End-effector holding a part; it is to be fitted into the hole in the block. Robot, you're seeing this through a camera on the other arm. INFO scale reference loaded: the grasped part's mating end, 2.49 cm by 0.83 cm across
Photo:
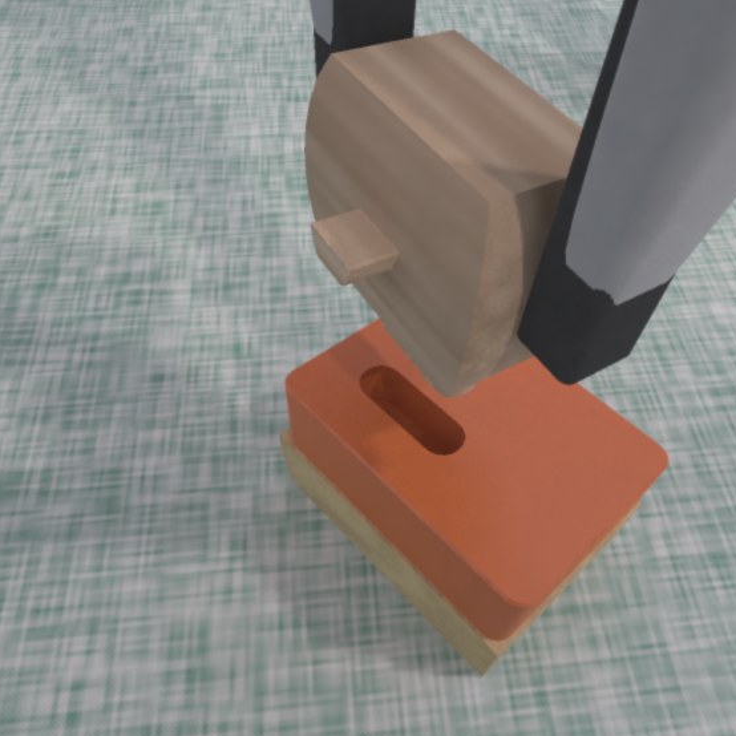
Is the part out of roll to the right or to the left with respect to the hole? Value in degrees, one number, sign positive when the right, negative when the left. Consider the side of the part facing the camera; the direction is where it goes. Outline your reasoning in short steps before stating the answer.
Across its tip, its midline runs from (408, 358) to (443, 343)
Matched to the hole, that would run from (411, 360) to (441, 340)
So it's rolled about 11° to the left
Answer: -11
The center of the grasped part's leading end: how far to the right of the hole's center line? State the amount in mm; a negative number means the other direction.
1.1
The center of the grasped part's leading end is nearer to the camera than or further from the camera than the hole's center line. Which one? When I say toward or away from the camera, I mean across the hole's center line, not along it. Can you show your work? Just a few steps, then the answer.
Tip at (426, 350), hole at (411, 408)
Gap along the axis ≈ 10.7 mm
Pushed straight in, it lands at (420, 387)
Its miss has a component of 22.0 px further from the camera
Scale that way ≈ 3.97 px/mm
Offset = 22.0 / 3.97 = 5.5 mm
Answer: further
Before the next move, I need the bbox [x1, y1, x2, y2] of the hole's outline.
[359, 365, 465, 455]
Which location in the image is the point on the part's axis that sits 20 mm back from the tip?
(441, 262)
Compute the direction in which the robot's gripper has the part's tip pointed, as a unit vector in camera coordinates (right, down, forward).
[-0.09, 0.54, 0.83]
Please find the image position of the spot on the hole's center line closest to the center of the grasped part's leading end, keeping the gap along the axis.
(416, 371)
